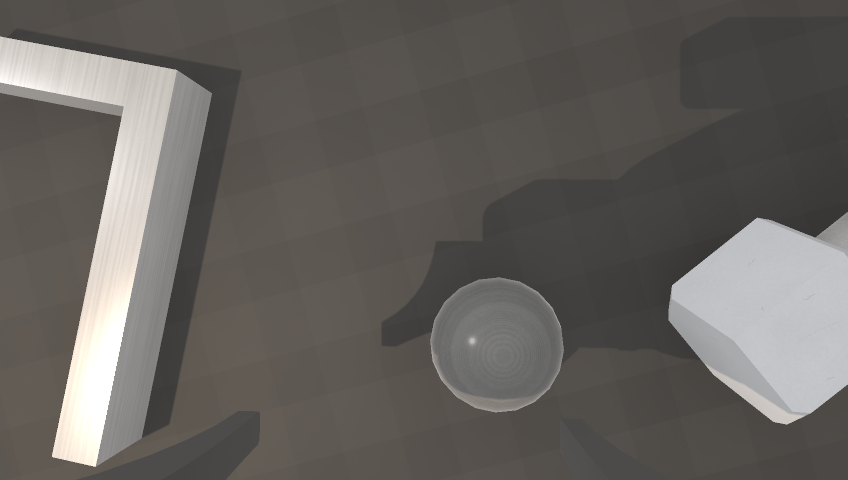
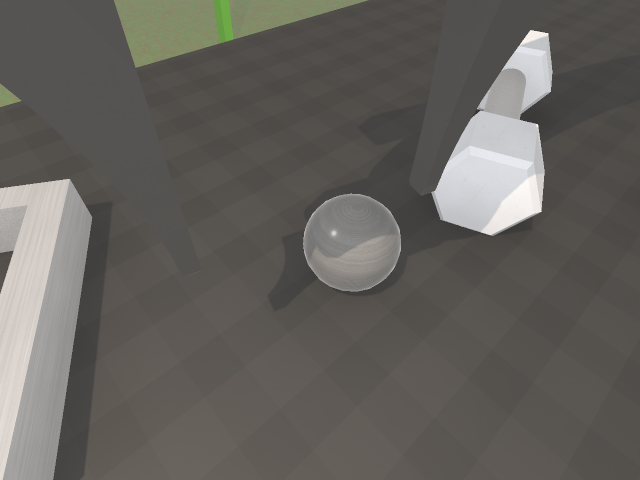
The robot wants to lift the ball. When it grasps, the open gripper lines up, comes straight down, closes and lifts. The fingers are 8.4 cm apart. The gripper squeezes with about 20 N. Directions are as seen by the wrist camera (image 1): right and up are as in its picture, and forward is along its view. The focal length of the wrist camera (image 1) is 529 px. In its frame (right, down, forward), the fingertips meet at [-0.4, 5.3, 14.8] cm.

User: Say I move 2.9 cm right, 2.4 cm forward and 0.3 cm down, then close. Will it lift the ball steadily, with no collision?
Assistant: No

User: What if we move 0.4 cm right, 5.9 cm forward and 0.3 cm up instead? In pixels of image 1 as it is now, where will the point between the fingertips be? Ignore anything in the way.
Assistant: [423, 369]

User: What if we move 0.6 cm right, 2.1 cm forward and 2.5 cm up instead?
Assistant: [427, 326]

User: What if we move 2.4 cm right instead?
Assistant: [494, 430]

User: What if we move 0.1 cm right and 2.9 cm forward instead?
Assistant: [414, 399]
